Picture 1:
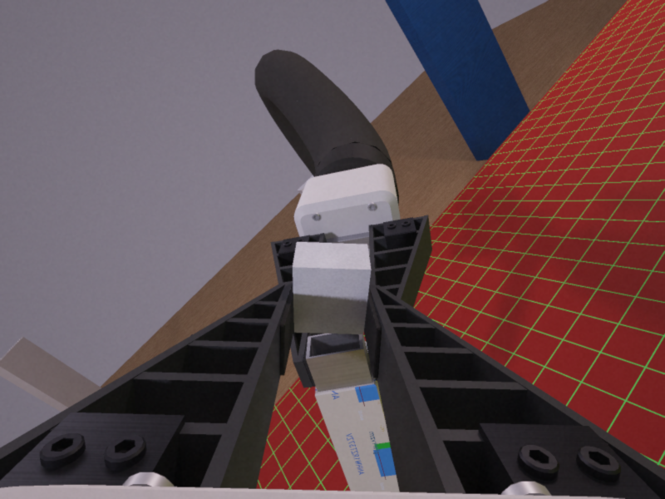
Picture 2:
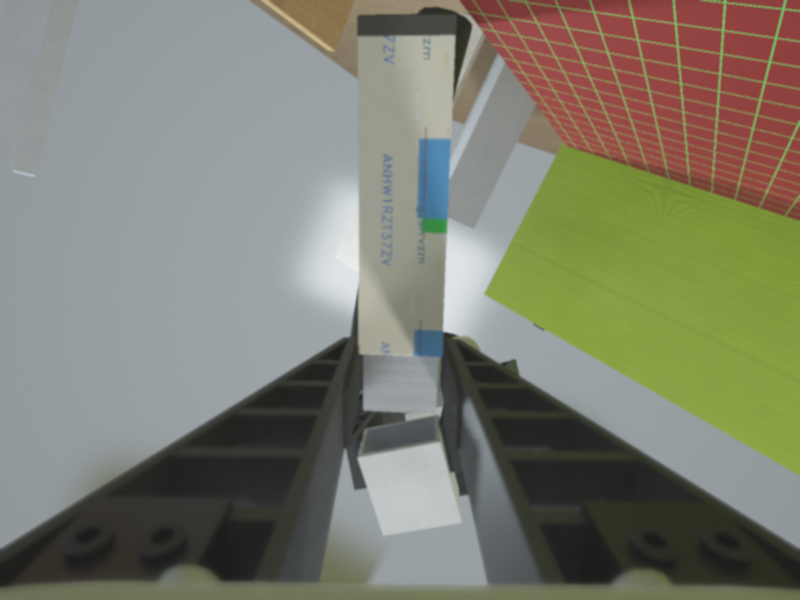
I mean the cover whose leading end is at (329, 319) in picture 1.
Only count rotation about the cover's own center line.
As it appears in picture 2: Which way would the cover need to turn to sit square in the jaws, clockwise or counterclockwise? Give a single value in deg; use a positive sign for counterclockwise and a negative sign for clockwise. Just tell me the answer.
0
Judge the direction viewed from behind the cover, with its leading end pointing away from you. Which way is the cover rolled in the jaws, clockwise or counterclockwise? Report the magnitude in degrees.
0°
